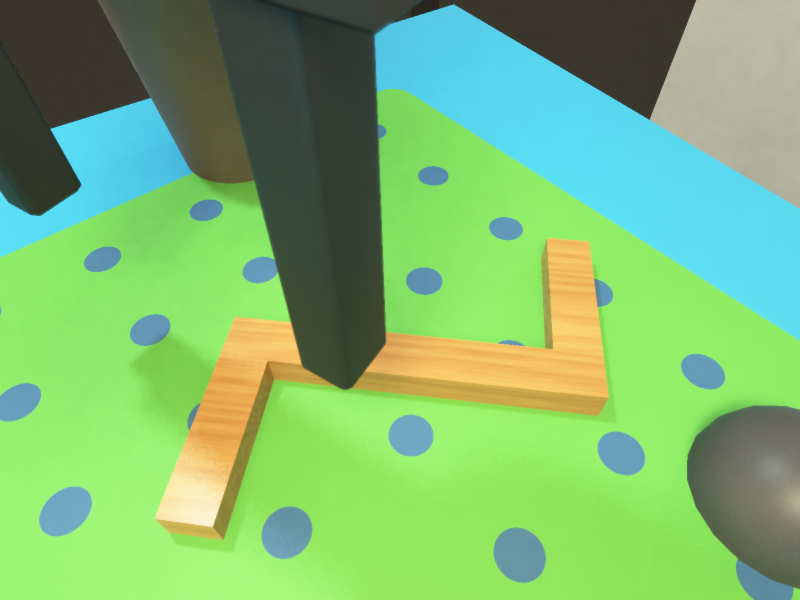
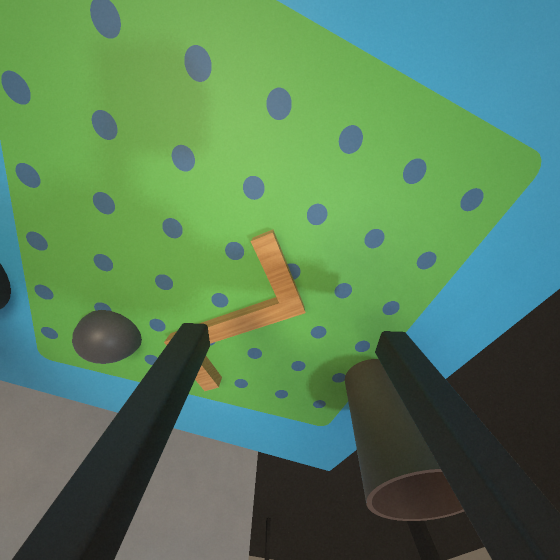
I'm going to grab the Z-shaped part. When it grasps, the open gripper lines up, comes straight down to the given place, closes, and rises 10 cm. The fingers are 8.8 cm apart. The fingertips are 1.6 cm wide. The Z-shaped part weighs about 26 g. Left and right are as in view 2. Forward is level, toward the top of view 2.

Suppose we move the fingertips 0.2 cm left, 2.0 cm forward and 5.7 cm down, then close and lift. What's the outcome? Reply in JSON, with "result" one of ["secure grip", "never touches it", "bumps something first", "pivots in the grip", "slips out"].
{"result": "secure grip"}

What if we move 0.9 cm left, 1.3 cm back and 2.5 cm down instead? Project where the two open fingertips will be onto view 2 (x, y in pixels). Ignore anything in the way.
[211, 324] and [342, 329]
